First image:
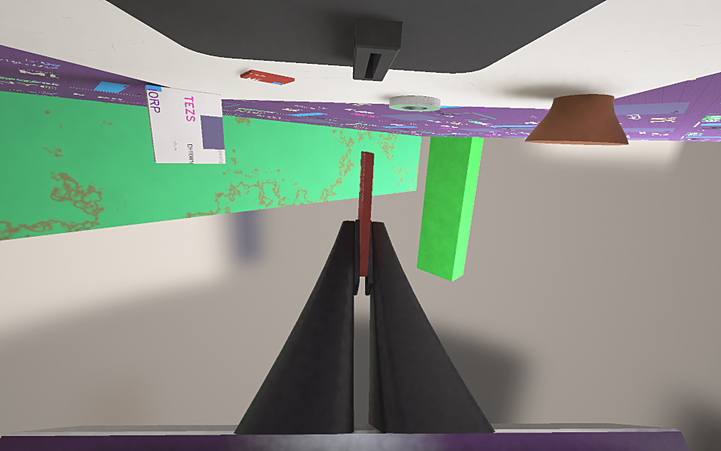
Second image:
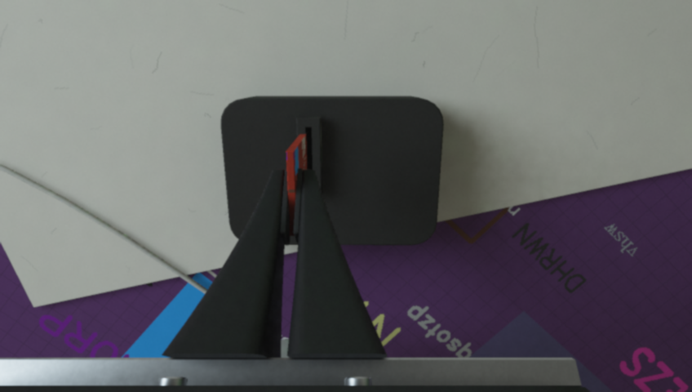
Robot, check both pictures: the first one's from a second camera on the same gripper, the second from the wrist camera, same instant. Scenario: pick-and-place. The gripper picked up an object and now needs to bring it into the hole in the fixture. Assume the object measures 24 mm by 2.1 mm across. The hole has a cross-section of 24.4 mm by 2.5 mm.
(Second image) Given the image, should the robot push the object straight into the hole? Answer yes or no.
Yes. It's lined up and straight, so push it straight in.
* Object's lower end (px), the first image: (366, 152)
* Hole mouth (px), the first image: (371, 67)
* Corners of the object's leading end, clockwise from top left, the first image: (361, 151), (367, 151), (374, 153), (365, 152)
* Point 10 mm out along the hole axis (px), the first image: (369, 109)
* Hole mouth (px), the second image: (309, 157)
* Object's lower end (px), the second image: (304, 168)
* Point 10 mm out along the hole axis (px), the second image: (306, 162)
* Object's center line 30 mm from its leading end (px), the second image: (292, 192)
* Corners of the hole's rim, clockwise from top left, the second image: (305, 126), (311, 126), (313, 187), (306, 187)
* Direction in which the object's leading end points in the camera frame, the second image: [0.00, -0.29, 0.96]
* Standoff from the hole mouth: 21.1 mm
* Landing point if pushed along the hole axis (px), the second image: (309, 157)
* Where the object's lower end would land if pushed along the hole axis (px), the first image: (371, 68)
